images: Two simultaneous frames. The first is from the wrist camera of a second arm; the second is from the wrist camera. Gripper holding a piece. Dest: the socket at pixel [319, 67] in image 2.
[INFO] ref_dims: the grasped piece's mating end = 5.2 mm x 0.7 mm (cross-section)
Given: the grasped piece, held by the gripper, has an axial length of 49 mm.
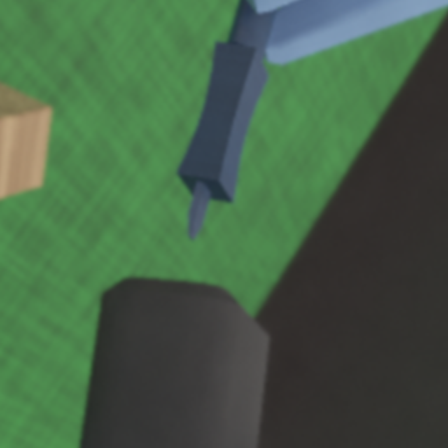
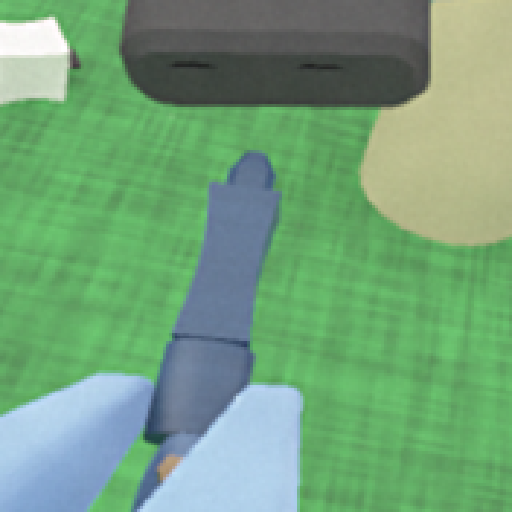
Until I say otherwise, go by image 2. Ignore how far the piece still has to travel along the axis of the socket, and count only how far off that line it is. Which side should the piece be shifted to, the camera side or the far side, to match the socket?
The camera side, 6 mm.
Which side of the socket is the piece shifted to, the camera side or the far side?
The far side, 6 mm.
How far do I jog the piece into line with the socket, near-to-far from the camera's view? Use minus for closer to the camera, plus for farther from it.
-6 mm
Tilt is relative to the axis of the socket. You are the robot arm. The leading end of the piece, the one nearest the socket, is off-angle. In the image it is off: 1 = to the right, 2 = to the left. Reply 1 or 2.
1
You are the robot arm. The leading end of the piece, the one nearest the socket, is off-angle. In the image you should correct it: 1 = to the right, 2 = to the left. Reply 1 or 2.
2
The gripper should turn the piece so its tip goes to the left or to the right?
So the tip goes to the left.
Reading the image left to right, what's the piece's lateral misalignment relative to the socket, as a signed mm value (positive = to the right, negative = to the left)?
-6 mm
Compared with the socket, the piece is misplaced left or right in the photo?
Left
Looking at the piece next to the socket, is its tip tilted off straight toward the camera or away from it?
Its tip is tilted off away from the camera.
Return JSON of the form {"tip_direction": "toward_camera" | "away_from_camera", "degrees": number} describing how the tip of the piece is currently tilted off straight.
{"tip_direction": "away_from_camera", "degrees": 6}
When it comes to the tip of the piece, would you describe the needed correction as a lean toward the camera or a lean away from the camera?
Toward
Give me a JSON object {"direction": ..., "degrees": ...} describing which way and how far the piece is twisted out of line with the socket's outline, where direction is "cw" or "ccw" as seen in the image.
{"direction": "cw", "degrees": 6}
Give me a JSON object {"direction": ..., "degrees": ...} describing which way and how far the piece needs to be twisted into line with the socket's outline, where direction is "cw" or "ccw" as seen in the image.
{"direction": "ccw", "degrees": 6}
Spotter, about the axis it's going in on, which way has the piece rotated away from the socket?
Clockwise
